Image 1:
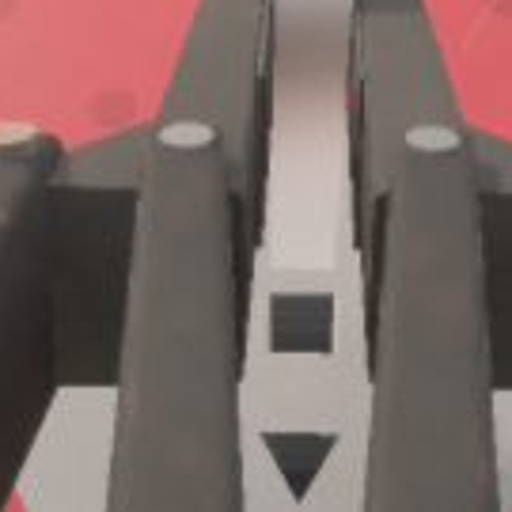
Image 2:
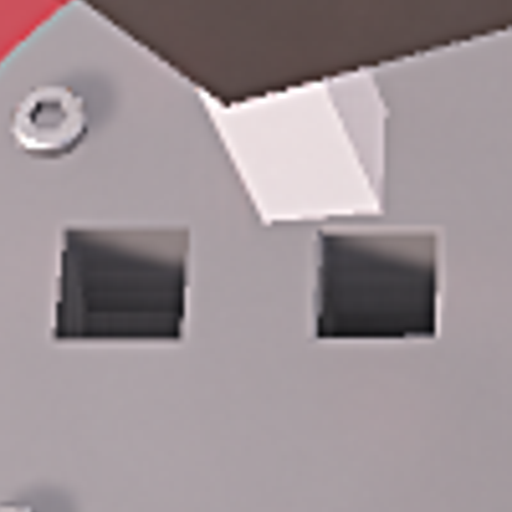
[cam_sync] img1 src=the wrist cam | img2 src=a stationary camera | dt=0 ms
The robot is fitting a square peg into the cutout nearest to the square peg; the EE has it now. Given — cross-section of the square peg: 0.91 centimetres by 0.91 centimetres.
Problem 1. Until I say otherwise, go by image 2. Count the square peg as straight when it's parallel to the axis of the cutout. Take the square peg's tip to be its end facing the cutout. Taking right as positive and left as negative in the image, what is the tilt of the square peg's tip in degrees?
9°
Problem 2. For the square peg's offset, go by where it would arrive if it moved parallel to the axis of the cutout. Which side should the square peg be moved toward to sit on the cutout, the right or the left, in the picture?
right
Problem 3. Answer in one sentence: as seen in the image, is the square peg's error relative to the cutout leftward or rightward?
Its error is leftward.
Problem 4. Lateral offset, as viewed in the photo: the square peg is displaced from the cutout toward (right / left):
Left
